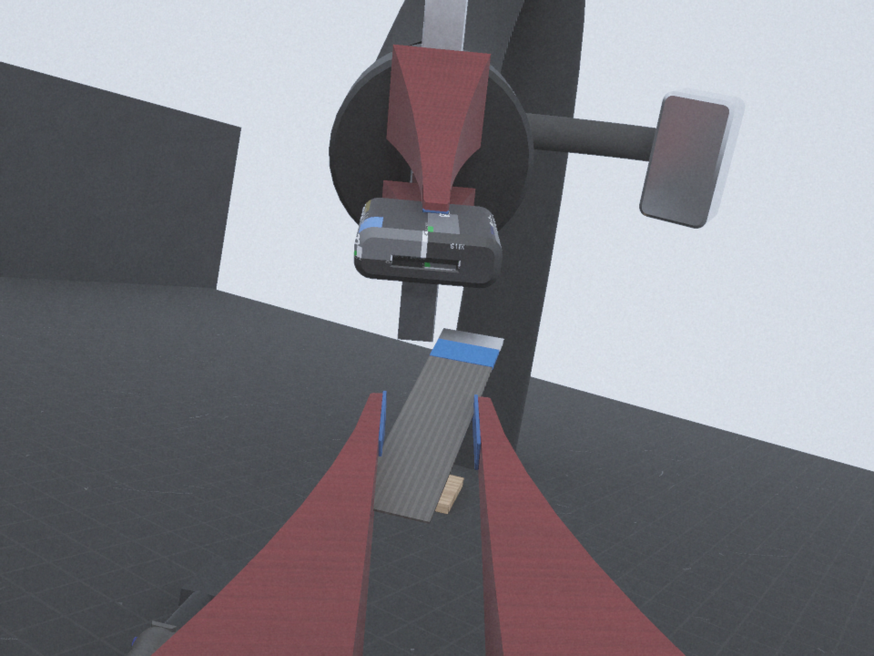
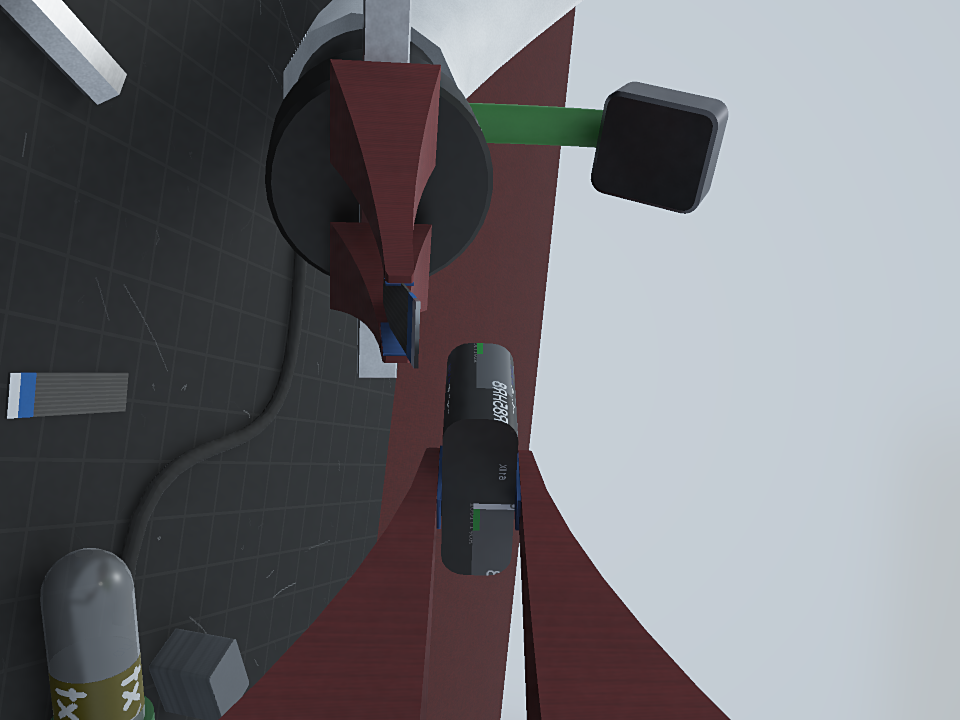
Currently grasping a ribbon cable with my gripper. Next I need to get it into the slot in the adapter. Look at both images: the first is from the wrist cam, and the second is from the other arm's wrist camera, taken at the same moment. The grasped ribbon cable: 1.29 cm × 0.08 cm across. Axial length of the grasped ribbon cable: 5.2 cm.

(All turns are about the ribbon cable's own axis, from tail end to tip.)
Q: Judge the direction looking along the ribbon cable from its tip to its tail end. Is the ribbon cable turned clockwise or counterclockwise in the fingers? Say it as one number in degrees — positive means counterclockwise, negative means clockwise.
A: -2
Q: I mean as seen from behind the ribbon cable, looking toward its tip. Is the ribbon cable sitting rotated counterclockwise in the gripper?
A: yes
